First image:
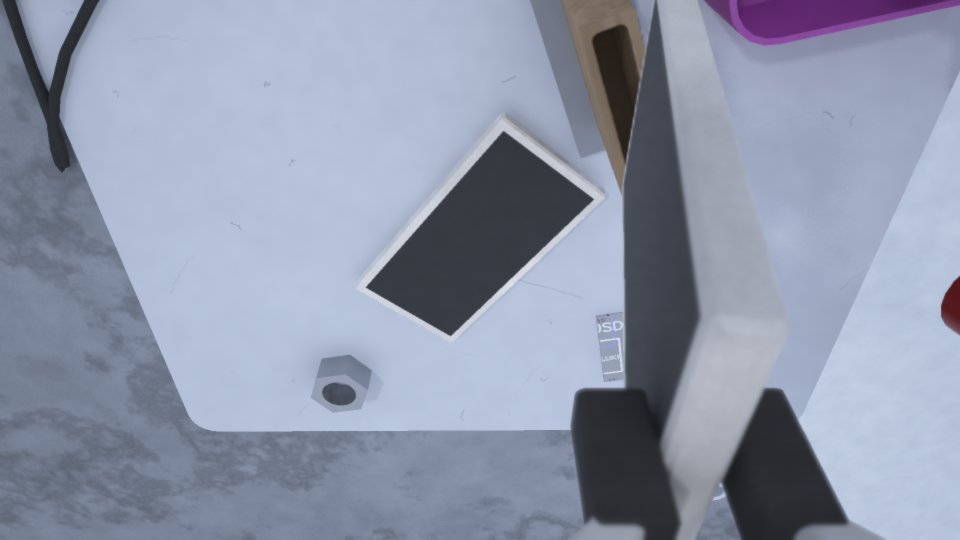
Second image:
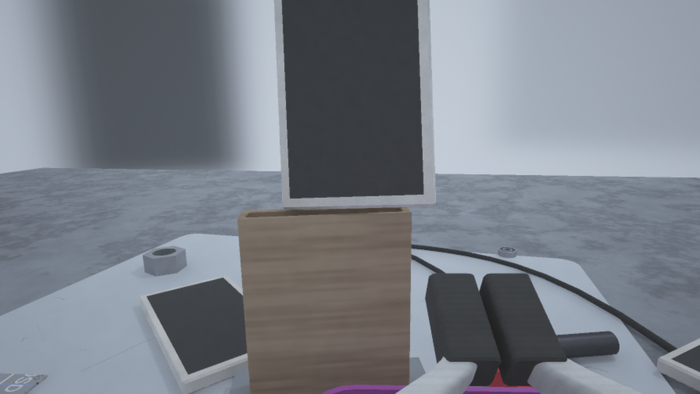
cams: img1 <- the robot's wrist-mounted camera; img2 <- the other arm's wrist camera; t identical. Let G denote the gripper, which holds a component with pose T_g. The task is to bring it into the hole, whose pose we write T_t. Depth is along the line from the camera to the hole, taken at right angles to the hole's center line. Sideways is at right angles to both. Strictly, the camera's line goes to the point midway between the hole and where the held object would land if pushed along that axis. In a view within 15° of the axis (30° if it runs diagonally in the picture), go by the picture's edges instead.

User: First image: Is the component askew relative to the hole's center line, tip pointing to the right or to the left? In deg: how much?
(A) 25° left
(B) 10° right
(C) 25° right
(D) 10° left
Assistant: B
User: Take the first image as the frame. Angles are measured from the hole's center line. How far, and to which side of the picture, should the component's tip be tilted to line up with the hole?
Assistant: 10° to the left
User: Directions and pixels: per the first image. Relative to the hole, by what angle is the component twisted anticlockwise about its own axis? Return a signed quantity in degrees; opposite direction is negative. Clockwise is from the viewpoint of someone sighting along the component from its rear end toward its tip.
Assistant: -21
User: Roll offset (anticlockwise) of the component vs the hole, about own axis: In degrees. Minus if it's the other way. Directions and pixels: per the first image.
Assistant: -21
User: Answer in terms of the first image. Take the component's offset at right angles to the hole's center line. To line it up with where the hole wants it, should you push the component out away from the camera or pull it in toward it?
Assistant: Push out
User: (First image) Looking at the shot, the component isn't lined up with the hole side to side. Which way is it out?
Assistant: Right
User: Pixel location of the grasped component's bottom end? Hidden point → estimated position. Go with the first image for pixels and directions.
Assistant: [652, 92]
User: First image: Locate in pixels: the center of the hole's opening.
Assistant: [635, 136]
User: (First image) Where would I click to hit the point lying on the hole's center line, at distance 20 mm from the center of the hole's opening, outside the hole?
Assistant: [649, 166]
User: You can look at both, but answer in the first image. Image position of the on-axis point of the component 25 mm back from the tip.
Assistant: [655, 134]
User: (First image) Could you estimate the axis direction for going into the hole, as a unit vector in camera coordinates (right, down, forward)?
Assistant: [0.00, -0.60, 0.80]
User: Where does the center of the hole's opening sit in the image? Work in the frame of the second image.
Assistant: [325, 211]
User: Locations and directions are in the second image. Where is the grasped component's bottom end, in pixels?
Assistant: [356, 207]
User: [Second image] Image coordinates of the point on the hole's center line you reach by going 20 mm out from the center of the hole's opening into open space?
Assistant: [324, 167]
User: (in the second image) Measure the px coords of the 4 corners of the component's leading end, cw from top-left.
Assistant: [285, 209], [290, 209], [433, 205], [432, 206]
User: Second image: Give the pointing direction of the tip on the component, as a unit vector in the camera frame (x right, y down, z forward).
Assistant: [0.04, 1.00, 0.02]
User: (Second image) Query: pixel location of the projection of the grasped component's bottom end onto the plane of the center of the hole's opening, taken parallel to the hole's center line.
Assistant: [356, 214]
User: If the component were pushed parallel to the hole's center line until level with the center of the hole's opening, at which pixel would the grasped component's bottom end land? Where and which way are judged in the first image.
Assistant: [650, 89]
